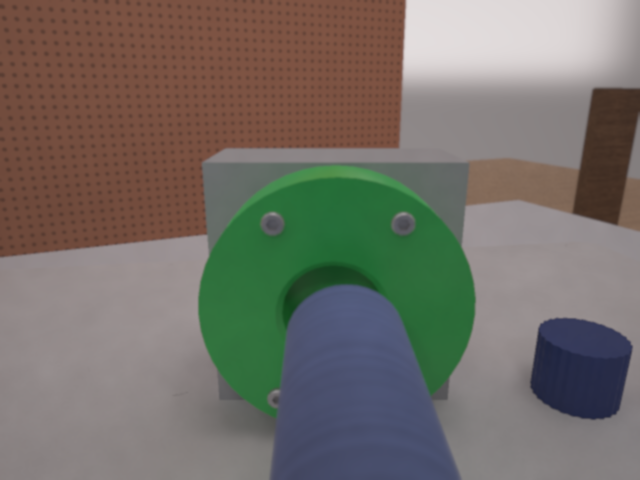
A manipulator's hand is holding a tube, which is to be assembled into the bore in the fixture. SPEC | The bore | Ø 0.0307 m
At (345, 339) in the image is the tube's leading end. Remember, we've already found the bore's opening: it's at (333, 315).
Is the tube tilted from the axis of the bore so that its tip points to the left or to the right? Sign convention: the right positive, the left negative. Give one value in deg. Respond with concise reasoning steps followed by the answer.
Tip at (345, 339)
30 mm back along its center line: (354, 415)
If it were straight, that would be at (353, 415)
The difference has a component of 1.5 px to the right
At about 5.11 px/mm, that's 1.5 / 5.11 = 0.3 mm
Its rear end leans asin(0.3 / 30) = 1° that way, so its tip points to the left
Final answer: -1
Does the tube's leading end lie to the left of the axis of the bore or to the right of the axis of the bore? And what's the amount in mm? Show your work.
Tip at (345, 339), bore at (333, 315)
Gap along the axis ≈ 19.8 mm
Pushed straight in, it lands at (341, 306)
Its miss has a component of 9.6 px to the right
Scale that way ≈ 3.37 px/mm
Offset = 9.6 / 3.37 = 2.8 mm
Final answer: 2.8 mm right
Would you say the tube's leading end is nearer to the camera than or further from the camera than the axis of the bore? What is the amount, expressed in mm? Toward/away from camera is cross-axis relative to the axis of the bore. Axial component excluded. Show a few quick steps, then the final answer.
Tip at (345, 339), bore at (333, 315)
Gap along the axis ≈ 19.8 mm
Pushed straight in, it lands at (341, 306)
Its miss has a component of 9.1 px nearer to the camera
Scale that way ≈ 3.07 px/mm
Offset = 9.1 / 3.07 = 3.0 mm
Final answer: 3.0 mm nearer
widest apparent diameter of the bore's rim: 103 px
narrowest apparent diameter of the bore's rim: 93 px
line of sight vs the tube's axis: 29°
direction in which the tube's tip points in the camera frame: [-0.01, -0.30, 0.95]
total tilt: 1°
